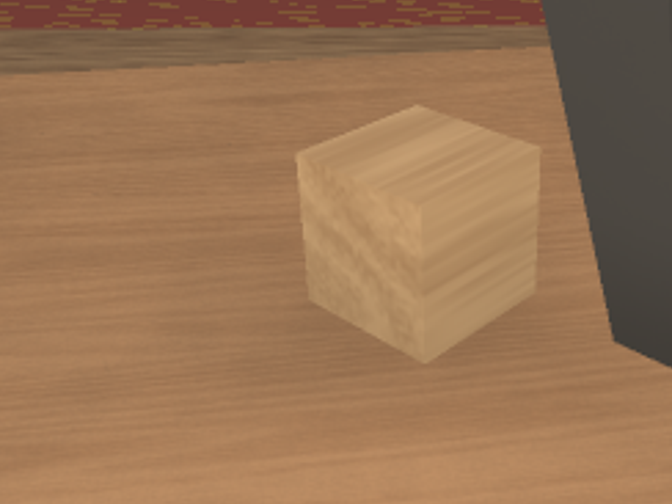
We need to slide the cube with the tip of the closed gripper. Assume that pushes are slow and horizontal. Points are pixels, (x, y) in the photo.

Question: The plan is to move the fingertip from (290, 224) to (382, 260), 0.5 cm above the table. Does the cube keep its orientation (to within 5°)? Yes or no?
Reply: Yes
